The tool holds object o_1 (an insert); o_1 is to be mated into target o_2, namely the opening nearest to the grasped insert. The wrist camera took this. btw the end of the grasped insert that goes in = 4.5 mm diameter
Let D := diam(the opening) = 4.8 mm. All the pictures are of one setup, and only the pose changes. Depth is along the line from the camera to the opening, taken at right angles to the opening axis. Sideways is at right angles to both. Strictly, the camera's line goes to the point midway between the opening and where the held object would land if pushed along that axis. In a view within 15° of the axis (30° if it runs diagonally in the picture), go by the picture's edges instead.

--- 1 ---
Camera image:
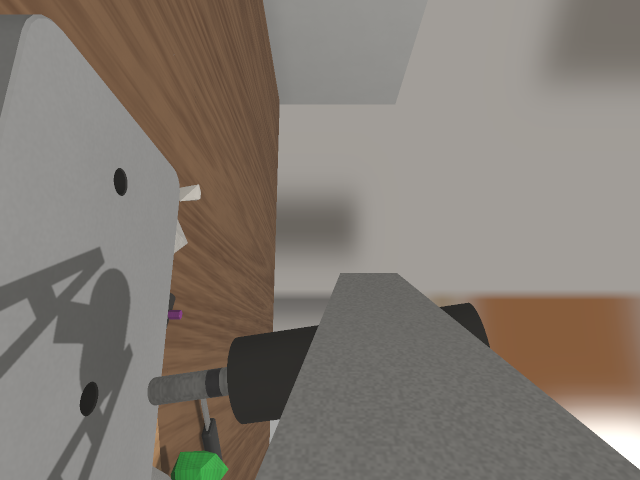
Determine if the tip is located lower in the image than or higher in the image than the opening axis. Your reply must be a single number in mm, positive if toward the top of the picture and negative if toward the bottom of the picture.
1.2

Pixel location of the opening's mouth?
(89, 398)

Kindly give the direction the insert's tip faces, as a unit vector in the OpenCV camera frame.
[-0.98, 0.17, 0.08]

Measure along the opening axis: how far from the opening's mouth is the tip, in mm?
10.0 mm

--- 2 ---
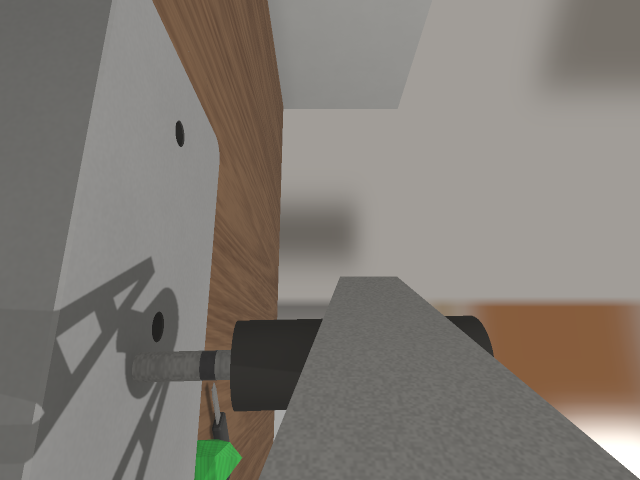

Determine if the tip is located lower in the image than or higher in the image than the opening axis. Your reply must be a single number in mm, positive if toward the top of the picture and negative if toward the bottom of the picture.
-6.5

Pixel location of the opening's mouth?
(158, 326)

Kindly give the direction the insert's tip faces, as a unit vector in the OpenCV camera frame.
[-1.00, 0.01, -0.06]

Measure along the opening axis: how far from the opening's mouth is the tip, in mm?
0.3 mm

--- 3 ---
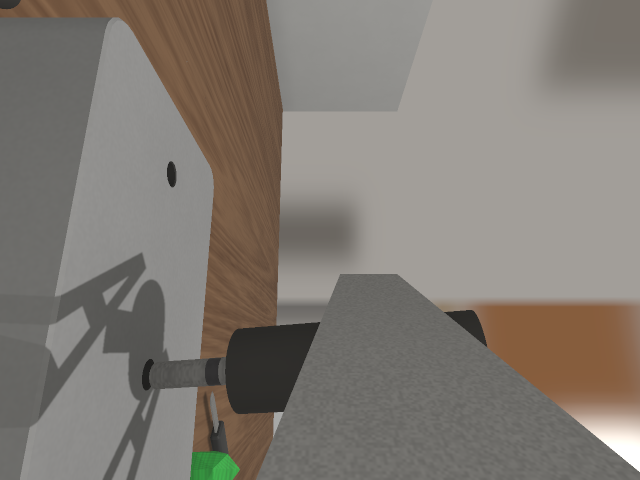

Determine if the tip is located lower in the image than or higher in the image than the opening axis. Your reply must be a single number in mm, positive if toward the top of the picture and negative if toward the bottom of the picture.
-0.2

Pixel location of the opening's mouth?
(148, 374)

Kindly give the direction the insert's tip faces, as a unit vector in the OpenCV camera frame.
[-0.99, 0.11, 0.13]

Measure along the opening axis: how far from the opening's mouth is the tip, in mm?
1.8 mm

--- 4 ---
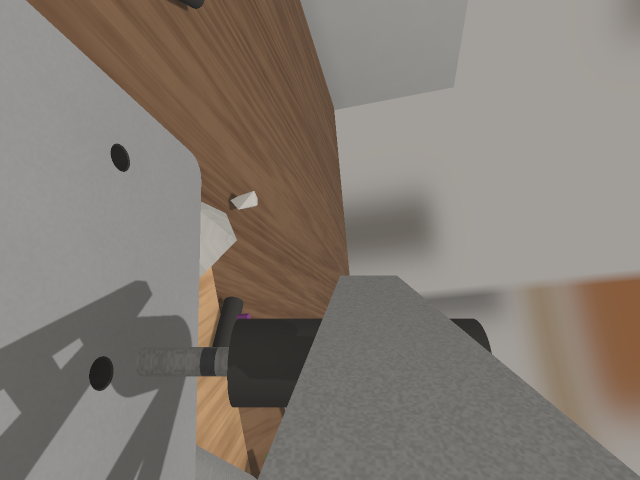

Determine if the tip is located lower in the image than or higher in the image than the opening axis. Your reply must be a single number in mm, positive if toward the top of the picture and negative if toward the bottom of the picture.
1.3

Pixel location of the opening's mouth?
(101, 373)

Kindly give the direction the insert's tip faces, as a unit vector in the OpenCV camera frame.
[-1.00, 0.00, 0.00]

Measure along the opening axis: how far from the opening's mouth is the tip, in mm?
6.3 mm

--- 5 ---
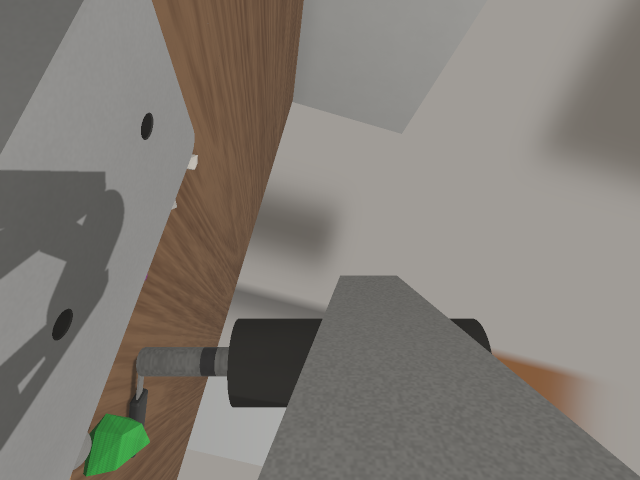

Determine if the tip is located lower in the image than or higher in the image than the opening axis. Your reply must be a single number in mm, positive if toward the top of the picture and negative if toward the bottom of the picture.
-2.6

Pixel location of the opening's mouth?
(62, 324)

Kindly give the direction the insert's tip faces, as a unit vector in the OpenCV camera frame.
[-1.00, 0.00, 0.00]

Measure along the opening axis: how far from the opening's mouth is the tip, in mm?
14.7 mm

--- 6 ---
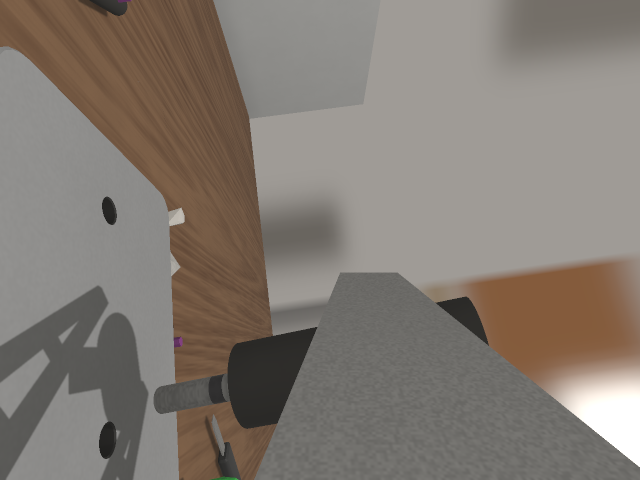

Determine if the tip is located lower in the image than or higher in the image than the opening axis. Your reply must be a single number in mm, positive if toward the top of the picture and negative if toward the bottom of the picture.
4.8

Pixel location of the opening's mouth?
(108, 439)

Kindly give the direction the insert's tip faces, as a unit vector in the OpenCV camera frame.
[-0.97, 0.22, 0.12]

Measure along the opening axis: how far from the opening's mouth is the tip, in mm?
6.4 mm

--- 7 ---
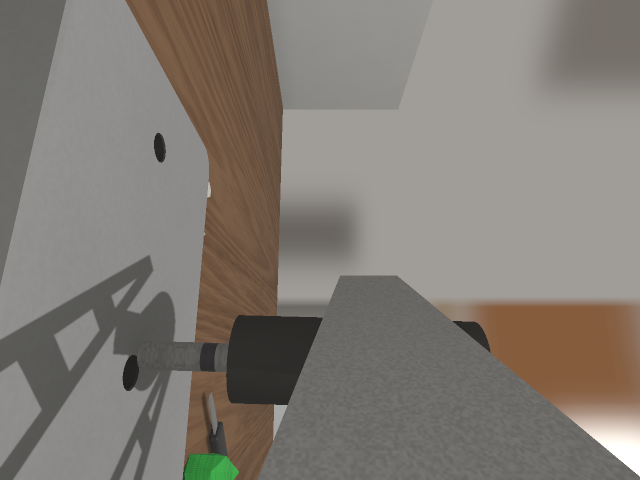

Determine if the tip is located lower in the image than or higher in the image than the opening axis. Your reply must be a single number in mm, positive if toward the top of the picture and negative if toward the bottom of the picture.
2.7

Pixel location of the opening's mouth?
(131, 372)

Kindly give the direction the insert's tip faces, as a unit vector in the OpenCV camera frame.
[-1.00, -0.02, 0.02]

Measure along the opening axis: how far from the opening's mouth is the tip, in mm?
0.2 mm

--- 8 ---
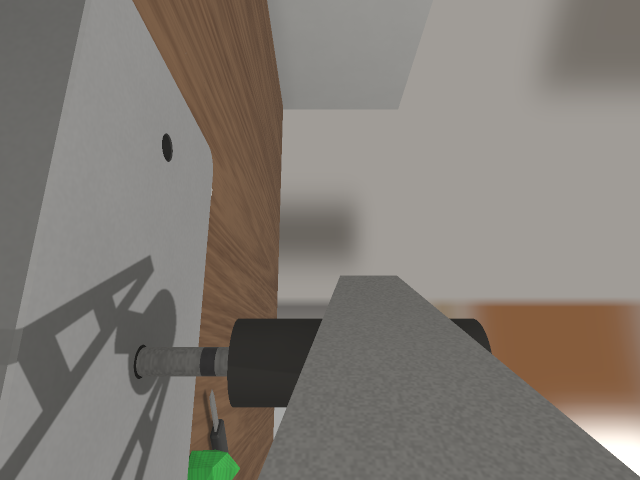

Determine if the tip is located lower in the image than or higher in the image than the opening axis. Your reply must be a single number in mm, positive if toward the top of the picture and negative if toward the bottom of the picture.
0.0

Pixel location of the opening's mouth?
(141, 361)

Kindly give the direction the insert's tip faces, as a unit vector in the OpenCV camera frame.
[-1.00, 0.00, 0.00]

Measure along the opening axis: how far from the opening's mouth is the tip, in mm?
0.1 mm
